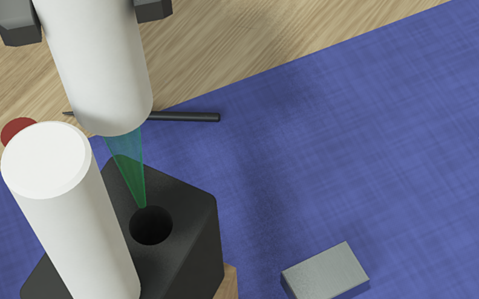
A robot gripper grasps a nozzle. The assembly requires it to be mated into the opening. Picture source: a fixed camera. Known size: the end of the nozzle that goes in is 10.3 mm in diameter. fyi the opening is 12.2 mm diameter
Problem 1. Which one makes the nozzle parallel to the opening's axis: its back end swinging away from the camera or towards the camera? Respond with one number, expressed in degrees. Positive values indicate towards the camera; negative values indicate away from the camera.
0
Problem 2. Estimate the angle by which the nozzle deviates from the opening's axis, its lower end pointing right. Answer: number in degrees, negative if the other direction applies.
0
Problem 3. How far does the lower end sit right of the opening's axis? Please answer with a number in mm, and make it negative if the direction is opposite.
-0.7
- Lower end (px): (142, 204)
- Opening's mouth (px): (150, 225)
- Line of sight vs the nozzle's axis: 28°
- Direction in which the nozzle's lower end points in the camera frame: [0.01, 0.53, 0.85]
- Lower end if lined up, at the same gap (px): (144, 204)
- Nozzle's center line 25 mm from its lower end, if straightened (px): (128, 157)
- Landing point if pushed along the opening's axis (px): (148, 225)
